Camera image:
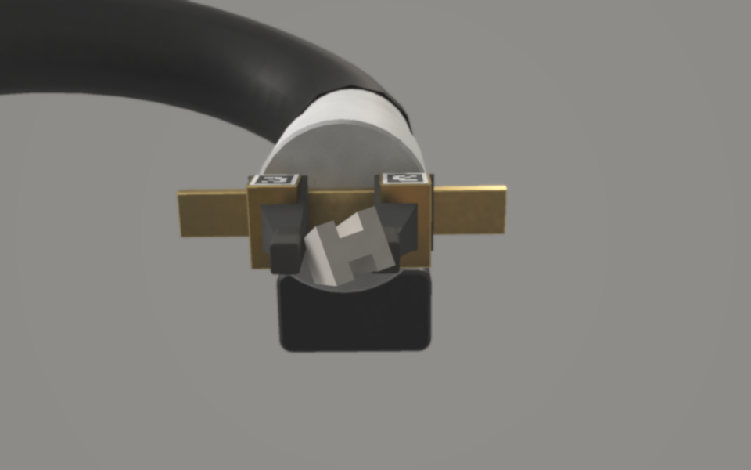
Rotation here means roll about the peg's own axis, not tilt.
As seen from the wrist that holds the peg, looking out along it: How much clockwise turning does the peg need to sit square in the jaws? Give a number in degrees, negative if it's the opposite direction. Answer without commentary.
-19
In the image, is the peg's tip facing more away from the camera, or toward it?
toward
